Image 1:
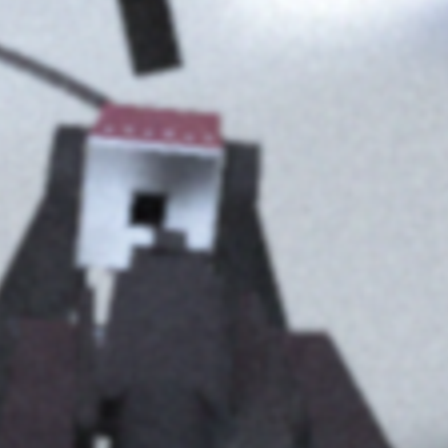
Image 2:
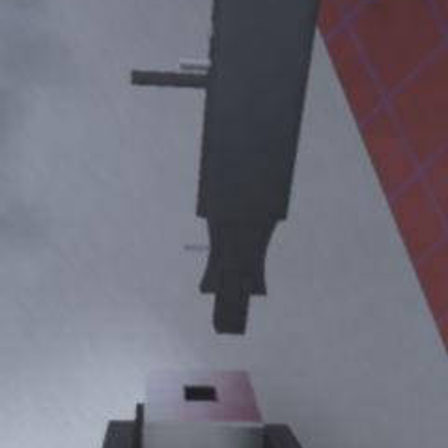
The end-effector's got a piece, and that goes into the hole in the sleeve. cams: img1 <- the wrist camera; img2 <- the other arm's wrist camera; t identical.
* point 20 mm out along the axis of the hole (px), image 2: (210, 254)
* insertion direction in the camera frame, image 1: [0.11, -0.29, 0.95]
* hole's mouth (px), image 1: (148, 210)
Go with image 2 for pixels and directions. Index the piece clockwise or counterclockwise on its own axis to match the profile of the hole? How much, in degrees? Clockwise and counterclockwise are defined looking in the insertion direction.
Unclear from this view: probably between 23.0° clockwise and 7.0° counterclockwise. A closer look or another angle would help.
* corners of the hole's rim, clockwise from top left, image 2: (184, 385), (214, 386), (217, 401), (185, 400)
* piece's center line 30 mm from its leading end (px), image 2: (258, 71)
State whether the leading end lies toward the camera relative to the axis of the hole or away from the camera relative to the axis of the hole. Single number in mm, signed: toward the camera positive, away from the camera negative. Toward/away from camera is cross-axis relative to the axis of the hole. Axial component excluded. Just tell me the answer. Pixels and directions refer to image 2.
0
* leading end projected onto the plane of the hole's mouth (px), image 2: (221, 396)
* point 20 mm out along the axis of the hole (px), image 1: (137, 261)
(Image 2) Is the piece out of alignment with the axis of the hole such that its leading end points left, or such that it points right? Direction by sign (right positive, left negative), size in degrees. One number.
-1.2
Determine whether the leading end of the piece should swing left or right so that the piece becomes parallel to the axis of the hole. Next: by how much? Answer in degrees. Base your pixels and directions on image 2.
right, 1.2°
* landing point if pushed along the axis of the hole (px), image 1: (172, 219)
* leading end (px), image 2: (228, 329)
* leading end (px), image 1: (169, 244)
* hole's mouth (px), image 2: (200, 393)
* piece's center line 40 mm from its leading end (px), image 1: (163, 384)
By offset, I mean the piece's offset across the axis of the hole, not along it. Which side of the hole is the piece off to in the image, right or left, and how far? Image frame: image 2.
Right, 3 mm
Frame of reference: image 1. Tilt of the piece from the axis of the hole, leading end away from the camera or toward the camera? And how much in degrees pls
away, 1.0°
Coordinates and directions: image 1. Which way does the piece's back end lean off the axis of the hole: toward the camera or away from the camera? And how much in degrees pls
toward, 1.0°
